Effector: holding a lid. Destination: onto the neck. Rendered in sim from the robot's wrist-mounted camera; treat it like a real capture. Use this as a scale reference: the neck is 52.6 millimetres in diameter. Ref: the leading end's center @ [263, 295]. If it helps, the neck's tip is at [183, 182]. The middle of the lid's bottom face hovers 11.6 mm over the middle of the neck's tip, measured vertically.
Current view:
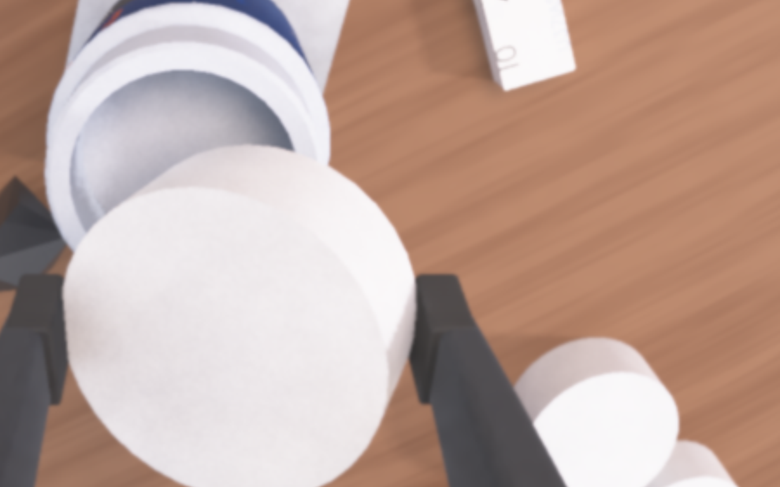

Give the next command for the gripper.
Tilt the lid's rear end 22° to the right, pivoting on its leading end. Shift the lid 14 mm to the left and 18 mm nearer to the camera. Then slide it straight on.
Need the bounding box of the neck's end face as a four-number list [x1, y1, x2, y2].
[50, 50, 317, 302]
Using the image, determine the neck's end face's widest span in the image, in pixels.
269 px
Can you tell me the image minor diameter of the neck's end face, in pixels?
252 px
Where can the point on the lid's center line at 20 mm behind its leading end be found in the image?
[222, 345]
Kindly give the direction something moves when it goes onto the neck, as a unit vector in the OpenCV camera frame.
[0.00, -0.43, 0.90]
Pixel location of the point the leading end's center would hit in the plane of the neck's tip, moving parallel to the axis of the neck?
[260, 268]
